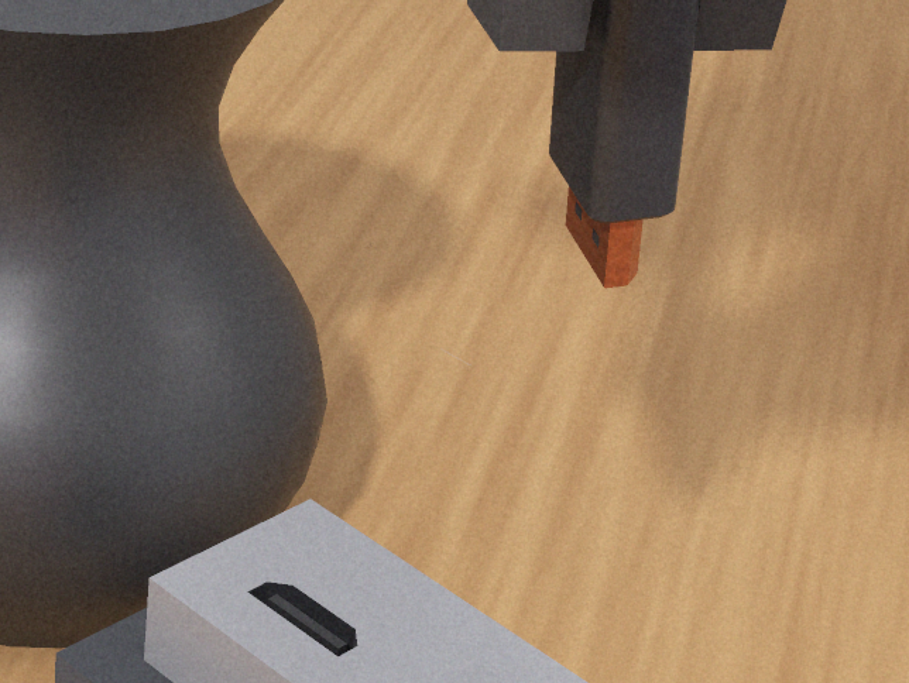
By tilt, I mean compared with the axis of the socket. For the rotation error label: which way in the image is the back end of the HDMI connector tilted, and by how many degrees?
Left, 5°
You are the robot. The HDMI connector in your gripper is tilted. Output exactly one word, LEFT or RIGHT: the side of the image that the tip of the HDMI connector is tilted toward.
RIGHT
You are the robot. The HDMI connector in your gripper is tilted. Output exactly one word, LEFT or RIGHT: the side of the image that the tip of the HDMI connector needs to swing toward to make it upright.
LEFT
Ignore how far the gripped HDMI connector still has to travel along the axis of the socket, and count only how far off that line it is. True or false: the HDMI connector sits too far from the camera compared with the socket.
True
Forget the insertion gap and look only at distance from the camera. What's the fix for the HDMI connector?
Move it toward the camera.
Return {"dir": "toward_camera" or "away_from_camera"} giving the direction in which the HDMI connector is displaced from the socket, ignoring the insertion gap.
{"dir": "away_from_camera"}
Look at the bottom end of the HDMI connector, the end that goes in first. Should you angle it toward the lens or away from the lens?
toward
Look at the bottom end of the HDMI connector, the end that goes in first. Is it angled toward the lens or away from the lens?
away
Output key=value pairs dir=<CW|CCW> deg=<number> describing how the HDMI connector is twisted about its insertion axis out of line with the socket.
dir=CW deg=32
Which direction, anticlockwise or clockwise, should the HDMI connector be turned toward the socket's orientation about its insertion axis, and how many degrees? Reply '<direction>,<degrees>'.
anticlockwise,32
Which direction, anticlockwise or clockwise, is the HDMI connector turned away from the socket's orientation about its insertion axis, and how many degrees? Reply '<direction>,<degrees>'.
clockwise,32
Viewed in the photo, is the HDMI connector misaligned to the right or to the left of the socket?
Right
